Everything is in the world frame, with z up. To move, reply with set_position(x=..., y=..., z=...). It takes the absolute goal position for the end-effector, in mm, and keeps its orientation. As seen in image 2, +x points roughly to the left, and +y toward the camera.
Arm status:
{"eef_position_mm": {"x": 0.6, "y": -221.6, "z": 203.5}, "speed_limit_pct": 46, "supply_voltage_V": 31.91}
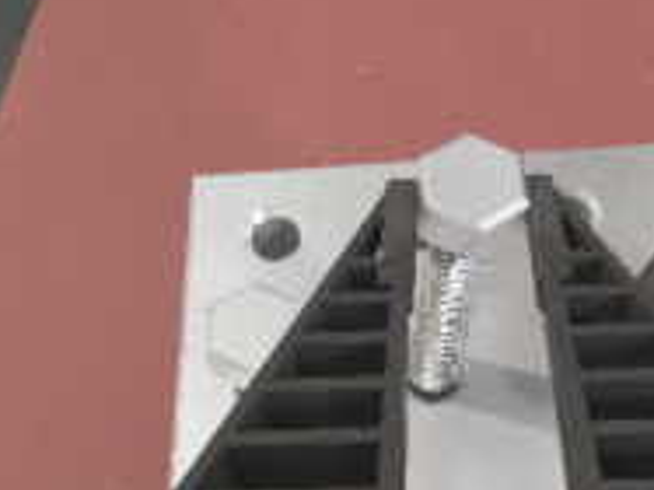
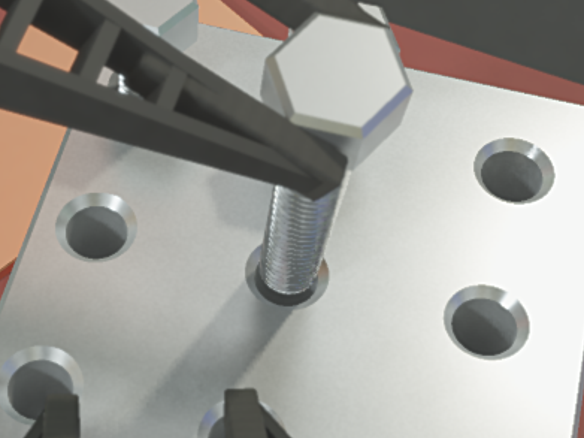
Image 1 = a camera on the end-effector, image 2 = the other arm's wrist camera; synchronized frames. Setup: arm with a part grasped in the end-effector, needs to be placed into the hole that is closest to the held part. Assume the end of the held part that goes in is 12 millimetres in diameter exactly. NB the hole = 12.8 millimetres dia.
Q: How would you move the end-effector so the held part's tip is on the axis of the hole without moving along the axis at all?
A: set_position(x=0.6, y=-221.6, z=203.5)
